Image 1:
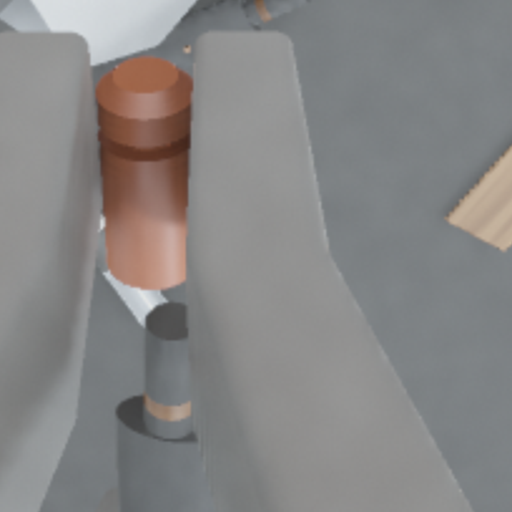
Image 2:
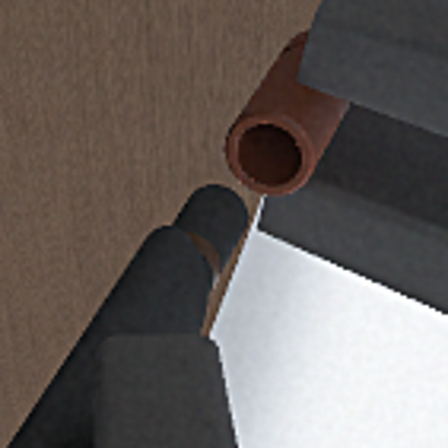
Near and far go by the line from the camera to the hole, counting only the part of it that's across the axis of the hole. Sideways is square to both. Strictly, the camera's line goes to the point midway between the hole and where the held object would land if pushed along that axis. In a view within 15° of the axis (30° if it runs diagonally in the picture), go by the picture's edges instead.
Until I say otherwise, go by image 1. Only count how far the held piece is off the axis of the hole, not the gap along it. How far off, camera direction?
1.7 mm too far from the camera.
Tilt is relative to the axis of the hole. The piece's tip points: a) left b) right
b
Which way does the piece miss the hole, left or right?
right
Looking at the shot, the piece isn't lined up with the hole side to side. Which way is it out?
Right
